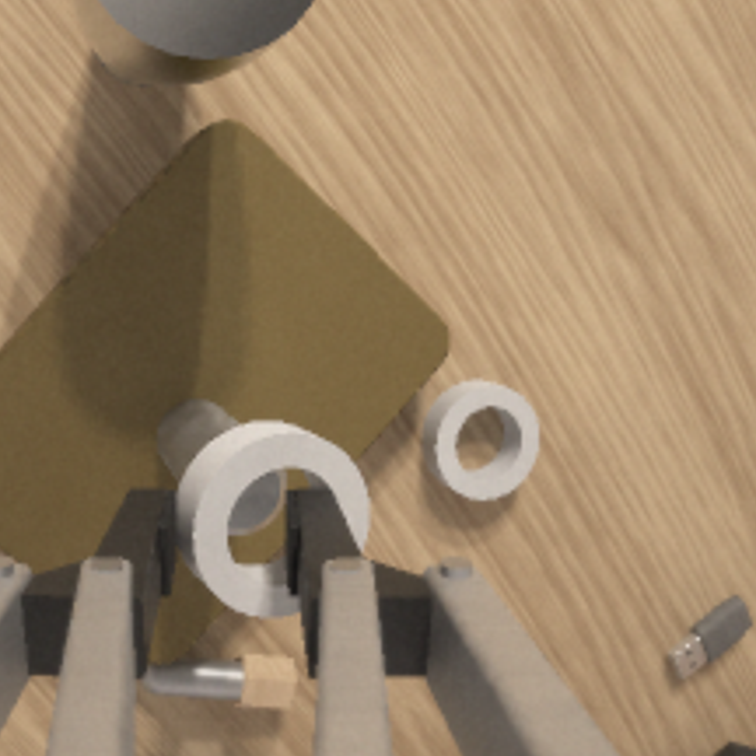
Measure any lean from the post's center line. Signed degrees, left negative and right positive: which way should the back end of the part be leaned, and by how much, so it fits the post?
-9°
